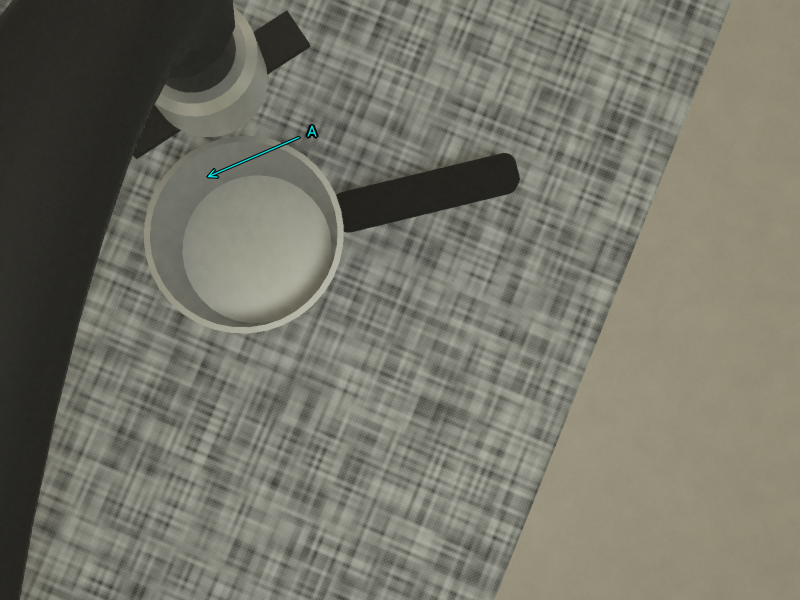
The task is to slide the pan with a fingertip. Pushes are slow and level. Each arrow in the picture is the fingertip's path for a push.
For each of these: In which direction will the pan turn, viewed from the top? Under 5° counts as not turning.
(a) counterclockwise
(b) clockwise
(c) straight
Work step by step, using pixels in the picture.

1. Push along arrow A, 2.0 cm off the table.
Center of mass: (264, 240)
Path: (299, 137) to (208, 176)
Looking along the push, its line passes 5.2 cm right of the center of mass.
Pushing on the right turns it counterclockwise.
Answer: a
